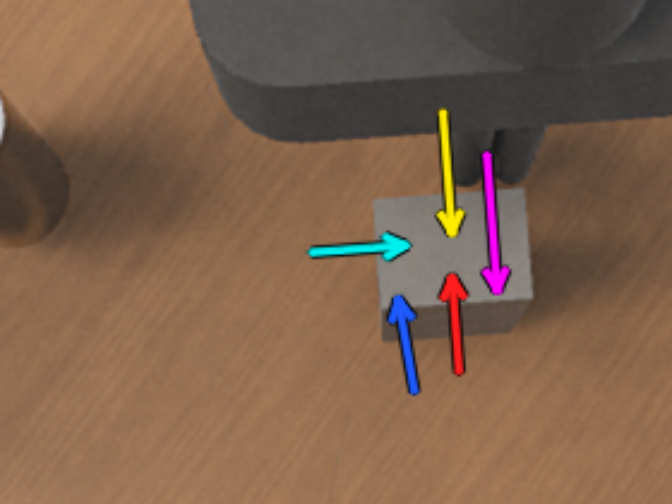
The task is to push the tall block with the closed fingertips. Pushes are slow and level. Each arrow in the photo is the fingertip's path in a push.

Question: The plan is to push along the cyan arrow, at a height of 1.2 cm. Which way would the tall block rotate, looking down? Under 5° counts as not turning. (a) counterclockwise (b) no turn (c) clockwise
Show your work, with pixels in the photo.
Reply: The push goes from [312, 252] to [405, 245].
In the photo, it goes mostly right.
The center of mass is at [447, 271]. Projected to the push's height, it's at [444, 285].
The push's line passes above the center of mass.
Pushing right, above the center of mass, turns it clockwise.
Answer: c
